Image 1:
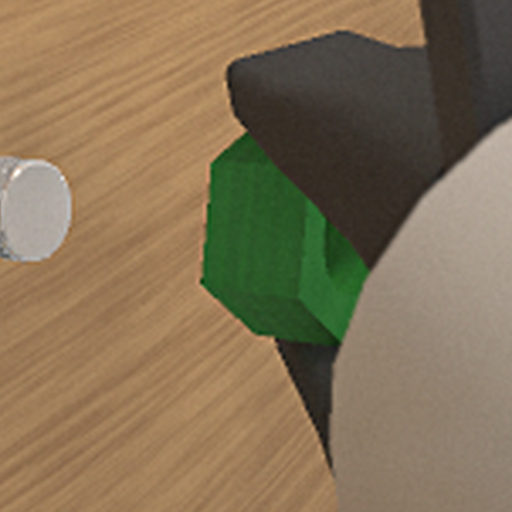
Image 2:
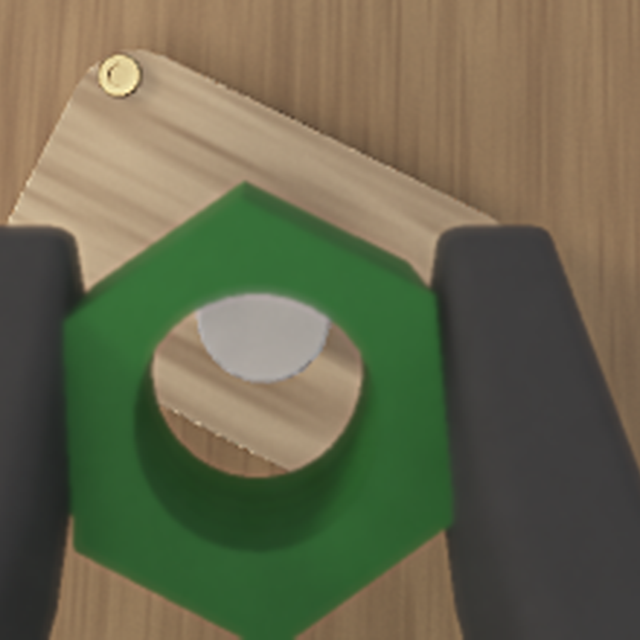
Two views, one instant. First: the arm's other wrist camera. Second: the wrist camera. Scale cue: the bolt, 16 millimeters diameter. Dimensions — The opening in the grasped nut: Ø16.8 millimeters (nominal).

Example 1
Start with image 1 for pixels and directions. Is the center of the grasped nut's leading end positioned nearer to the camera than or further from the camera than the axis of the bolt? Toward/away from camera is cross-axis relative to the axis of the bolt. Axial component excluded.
further
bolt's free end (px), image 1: x=38, y=211
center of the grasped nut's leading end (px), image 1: x=263, y=221
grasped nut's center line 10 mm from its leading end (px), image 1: x=332, y=226
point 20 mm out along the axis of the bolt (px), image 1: x=145, y=221
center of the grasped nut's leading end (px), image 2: x=257, y=367
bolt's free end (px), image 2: x=263, y=313
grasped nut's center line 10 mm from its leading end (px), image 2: x=256, y=405
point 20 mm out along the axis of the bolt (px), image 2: x=259, y=351
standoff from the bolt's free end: 37.1 mm
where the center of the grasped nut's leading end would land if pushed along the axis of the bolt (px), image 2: x=265, y=291
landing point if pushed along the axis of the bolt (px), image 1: x=49, y=206

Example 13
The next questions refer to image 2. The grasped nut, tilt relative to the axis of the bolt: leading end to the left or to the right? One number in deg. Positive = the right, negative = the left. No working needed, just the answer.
-1.2
